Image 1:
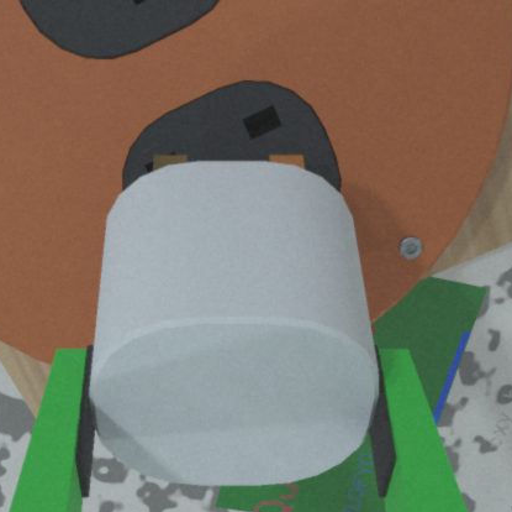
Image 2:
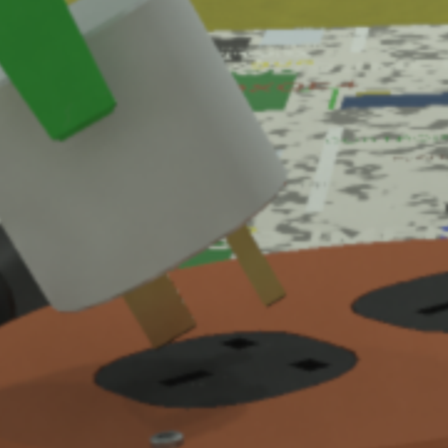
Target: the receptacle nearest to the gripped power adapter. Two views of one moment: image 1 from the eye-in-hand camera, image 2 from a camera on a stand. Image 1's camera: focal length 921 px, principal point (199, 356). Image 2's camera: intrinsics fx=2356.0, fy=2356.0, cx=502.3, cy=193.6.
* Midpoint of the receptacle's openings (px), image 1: (231, 187)
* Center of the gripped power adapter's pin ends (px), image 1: (226, 201)
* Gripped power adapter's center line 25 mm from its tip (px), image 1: (229, 289)
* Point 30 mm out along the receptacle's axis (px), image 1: (238, 231)
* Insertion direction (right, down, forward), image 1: [-0.01, -0.43, 0.90]
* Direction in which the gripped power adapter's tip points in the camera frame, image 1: [0.00, -0.75, 0.66]
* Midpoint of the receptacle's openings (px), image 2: (225, 367)
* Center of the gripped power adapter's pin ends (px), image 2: (215, 313)
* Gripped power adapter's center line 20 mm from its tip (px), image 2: (154, 210)
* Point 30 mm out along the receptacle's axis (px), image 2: (204, 190)
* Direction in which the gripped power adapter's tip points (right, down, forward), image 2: [0.46, 0.85, 0.26]
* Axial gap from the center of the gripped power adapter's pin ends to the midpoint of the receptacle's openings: 9.0 mm
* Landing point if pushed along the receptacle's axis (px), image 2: (221, 365)
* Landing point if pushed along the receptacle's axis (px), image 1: (225, 189)
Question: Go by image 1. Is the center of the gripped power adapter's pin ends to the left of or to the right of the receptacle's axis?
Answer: Left
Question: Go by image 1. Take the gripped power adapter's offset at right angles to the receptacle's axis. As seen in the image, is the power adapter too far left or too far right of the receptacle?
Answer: Too far left
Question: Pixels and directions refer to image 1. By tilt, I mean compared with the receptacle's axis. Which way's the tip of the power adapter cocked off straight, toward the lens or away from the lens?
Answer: Toward
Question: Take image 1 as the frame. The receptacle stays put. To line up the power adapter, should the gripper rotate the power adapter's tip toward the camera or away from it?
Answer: Rotate the tip 23° away from the camera.
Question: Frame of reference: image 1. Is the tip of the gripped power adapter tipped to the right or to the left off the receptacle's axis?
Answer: Right
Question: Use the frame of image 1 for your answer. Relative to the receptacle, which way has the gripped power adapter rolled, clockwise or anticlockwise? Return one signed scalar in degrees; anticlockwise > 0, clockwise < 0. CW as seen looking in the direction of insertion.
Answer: -25
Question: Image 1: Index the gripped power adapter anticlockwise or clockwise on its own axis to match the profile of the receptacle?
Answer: Anticlockwise
